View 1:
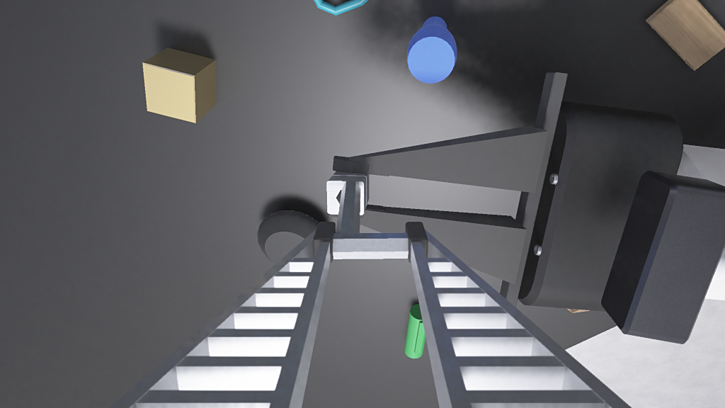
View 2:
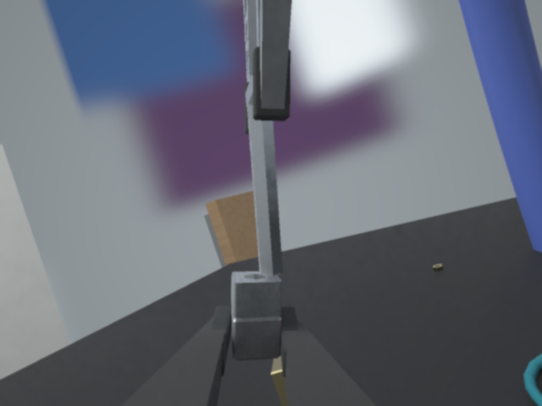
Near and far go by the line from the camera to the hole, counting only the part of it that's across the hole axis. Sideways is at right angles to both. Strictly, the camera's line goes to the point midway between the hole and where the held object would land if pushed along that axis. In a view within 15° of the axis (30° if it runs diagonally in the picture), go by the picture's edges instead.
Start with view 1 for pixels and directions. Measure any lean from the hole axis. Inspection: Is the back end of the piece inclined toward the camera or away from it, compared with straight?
The back end is inclined 2° away from the camera.

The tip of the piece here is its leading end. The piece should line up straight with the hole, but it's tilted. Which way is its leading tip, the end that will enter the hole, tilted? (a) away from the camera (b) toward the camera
b

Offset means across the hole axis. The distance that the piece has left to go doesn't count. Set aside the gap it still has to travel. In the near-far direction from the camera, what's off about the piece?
It's too near the camera.

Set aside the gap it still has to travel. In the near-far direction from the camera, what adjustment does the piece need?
Move it farther from the camera.

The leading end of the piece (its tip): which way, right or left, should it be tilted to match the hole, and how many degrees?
Right, 8°
